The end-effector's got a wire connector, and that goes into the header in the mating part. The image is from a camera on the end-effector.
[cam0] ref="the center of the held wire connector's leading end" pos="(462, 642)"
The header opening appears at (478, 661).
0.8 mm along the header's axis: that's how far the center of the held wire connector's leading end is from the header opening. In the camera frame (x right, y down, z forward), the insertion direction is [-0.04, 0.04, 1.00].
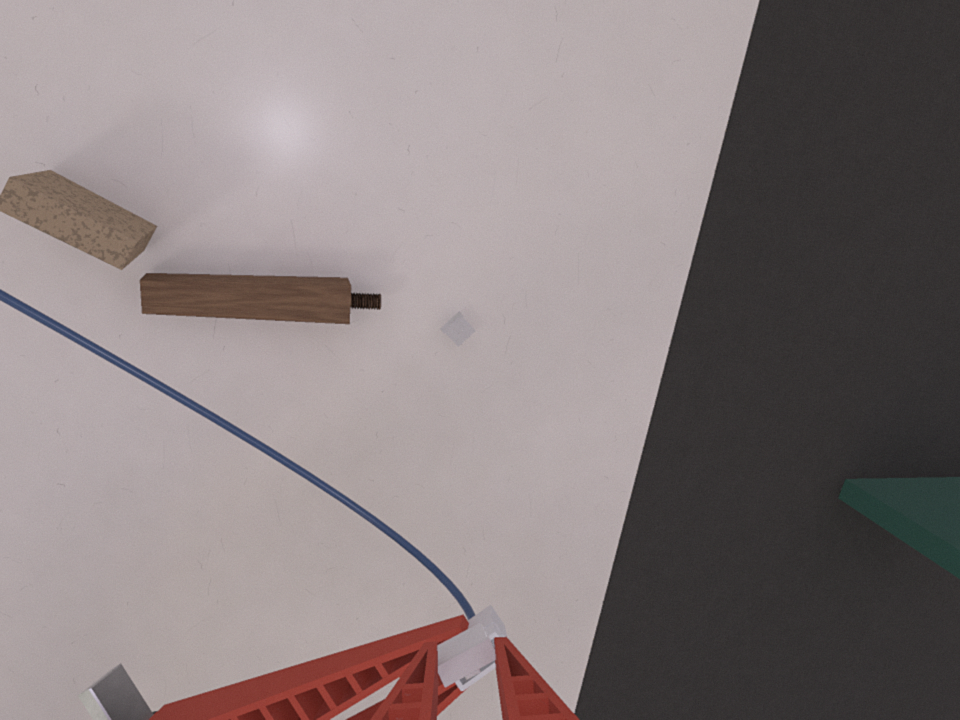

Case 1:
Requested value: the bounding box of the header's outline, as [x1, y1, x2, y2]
[451, 638, 505, 685]

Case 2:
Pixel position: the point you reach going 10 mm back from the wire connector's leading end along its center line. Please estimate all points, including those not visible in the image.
(465, 655)

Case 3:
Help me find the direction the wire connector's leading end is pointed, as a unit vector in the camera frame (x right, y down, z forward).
[-0.12, 0.09, 0.99]

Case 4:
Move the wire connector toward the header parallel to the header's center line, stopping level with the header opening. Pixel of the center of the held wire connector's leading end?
(462, 641)

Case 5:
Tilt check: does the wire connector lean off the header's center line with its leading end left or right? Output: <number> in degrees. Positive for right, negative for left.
-5

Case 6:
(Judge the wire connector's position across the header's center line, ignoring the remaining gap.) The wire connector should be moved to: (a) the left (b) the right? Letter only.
b

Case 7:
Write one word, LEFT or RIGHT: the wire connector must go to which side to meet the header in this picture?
RIGHT

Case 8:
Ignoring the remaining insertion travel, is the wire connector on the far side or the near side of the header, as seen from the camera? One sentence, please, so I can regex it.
It is on the near side.

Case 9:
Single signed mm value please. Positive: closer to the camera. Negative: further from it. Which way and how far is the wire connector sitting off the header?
6.4

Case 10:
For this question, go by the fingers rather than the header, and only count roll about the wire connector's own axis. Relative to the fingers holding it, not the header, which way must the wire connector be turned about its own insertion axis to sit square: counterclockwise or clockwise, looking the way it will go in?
Clockwise

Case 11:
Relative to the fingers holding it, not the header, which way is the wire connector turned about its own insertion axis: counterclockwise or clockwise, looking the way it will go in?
Counterclockwise

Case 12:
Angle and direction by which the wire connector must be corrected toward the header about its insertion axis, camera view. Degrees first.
9° counterclockwise

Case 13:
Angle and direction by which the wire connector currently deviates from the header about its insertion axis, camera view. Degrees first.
9° clockwise

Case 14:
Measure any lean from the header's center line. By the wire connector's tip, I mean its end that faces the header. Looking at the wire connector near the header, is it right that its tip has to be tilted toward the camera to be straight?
Yes

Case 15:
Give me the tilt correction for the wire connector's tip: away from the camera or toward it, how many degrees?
Toward the camera, 2°
